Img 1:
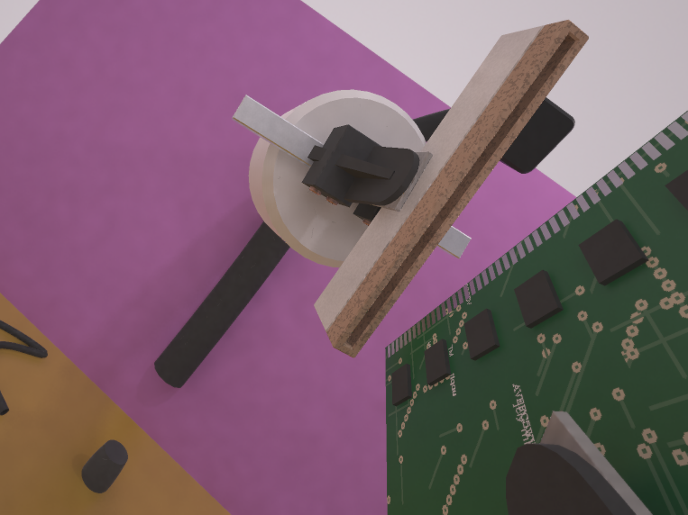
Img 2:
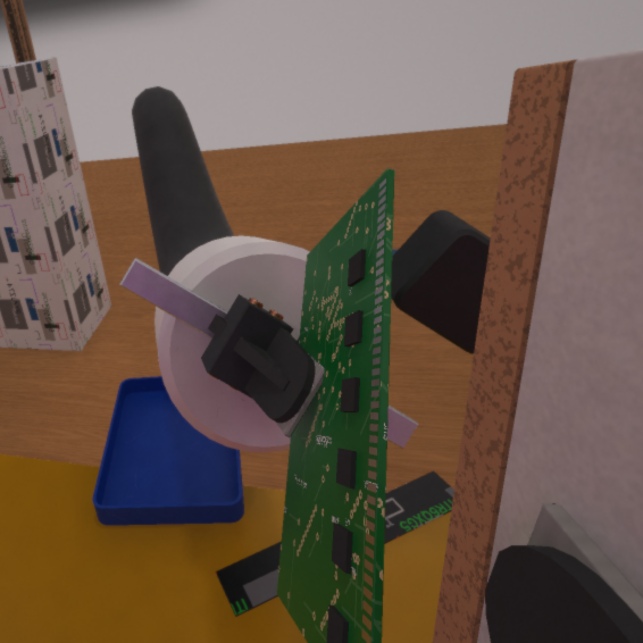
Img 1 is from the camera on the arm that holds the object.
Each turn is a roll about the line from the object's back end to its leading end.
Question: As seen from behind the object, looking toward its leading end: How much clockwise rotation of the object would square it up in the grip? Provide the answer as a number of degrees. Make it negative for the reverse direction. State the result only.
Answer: -17
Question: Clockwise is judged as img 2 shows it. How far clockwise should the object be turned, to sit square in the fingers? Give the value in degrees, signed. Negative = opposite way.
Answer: 17
